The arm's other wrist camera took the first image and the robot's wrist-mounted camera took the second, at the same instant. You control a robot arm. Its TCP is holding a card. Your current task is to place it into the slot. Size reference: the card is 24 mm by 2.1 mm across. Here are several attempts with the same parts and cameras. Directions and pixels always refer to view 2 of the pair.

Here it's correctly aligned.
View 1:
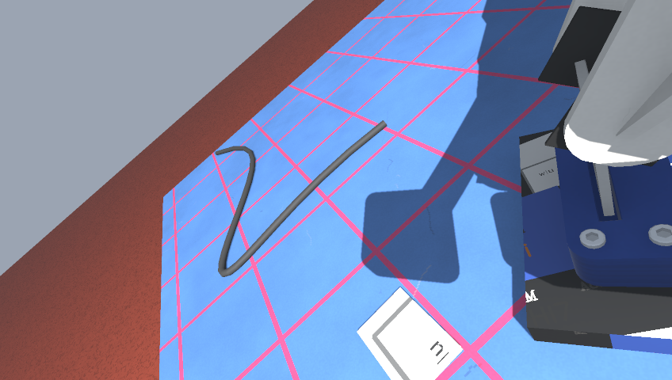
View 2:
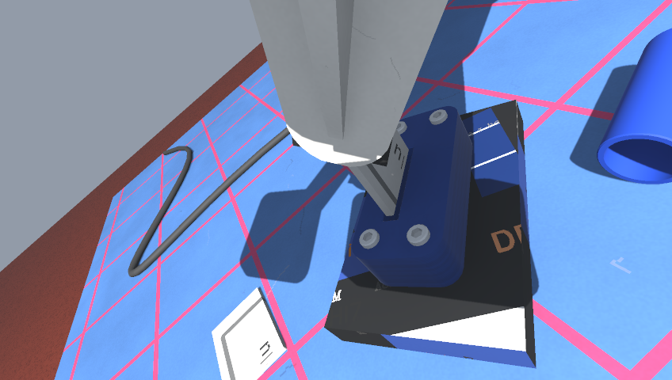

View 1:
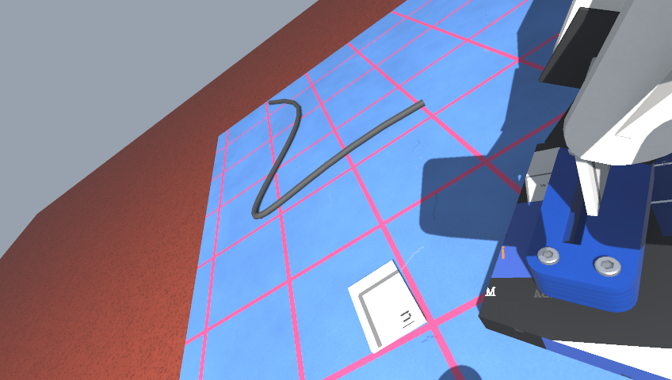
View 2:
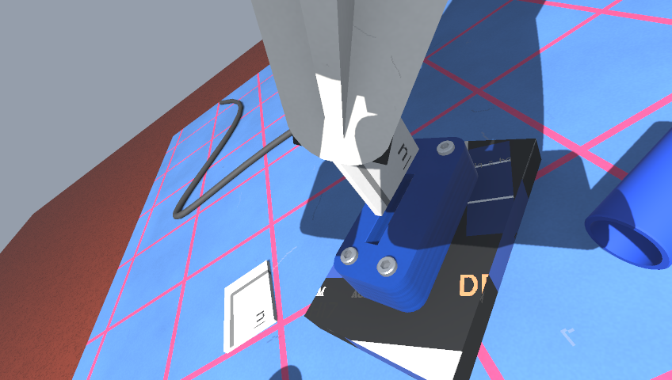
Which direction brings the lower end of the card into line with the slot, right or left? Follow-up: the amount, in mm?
5.8 mm left
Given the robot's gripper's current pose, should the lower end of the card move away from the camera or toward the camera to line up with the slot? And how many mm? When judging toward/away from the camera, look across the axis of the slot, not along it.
1.9 mm away
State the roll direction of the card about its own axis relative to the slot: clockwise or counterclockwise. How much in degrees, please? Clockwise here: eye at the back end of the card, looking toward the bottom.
2° clockwise
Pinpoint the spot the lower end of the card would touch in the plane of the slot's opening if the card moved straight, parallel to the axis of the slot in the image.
(410, 199)
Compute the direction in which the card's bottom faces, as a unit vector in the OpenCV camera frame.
[0.55, 0.63, 0.55]
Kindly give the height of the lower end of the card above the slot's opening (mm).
8.1
